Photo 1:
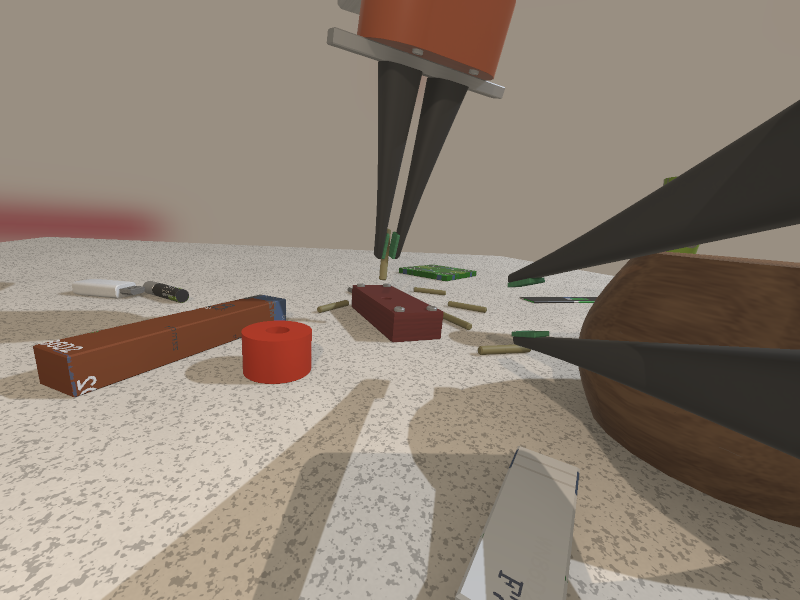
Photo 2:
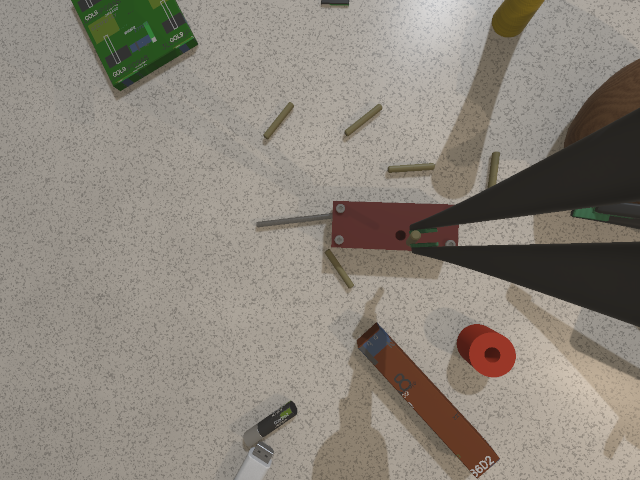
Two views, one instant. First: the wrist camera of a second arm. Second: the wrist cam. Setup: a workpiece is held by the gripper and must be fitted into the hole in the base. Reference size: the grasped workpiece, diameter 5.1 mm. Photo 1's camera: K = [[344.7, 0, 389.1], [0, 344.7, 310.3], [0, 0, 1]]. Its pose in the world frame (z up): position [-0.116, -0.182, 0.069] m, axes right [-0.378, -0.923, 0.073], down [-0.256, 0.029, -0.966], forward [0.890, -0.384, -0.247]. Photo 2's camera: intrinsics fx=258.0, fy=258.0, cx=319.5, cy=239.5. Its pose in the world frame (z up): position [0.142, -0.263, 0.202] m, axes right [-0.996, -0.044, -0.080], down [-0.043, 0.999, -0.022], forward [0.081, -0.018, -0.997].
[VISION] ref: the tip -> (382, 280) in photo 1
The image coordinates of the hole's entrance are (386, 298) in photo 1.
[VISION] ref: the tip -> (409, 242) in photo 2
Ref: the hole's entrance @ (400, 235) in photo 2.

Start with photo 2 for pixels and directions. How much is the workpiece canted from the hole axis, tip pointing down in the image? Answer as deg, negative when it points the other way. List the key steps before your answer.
Tip at (409, 242)
30 mm back along its center line: (415, 236)
If it were straight, that would be at (425, 241)
The difference has a component of 5.7 px up in the image
At about 1.88 px/mm, that's 5.7 / 1.88 = 3.0 mm
Its tail end leans asin(3.0 / 30) = 6° that way, so its tip points down in the image
Answer: +6

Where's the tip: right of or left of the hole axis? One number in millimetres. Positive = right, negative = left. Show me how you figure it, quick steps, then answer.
Tip at (409, 242), hole at (400, 235)
Gap along the axis ≈ 13.3 mm
Pushed straight in, it lands at (404, 242)
Its miss has a component of 4.1 px right
Scale that way ≈ 1.47 px/mm
Offset = 4.1 / 1.47 = 2.8 mm
Answer: +2.8

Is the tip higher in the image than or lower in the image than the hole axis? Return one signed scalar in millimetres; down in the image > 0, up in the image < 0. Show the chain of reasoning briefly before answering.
Tip at (409, 242), hole at (400, 235)
Gap along the axis ≈ 13.3 mm
Pushed straight in, it lands at (404, 242)
Its miss has a component of 7.3 px down in the image
Scale that way ≈ 1.43 px/mm
Offset = 7.3 / 1.43 = 5.1 mm
Answer: +5.1

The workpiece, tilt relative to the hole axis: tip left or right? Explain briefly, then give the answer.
Tip at (409, 242)
30 mm back along its center line: (415, 236)
If it were straight, that would be at (425, 241)
The difference has a component of 9.7 px left
At about 1.93 px/mm, that's 9.7 / 1.93 = 5.0 mm
Its tail end leans asin(5.0 / 30) = 10° that way, so its tip points right
Answer: right
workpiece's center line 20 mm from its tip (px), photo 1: (385, 250)
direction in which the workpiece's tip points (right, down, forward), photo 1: [-0.09, 0.99, 0.05]
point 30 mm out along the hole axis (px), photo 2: (412, 233)
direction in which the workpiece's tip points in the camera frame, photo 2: [0.25, 0.12, 0.96]
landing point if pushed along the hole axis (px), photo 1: (381, 299)
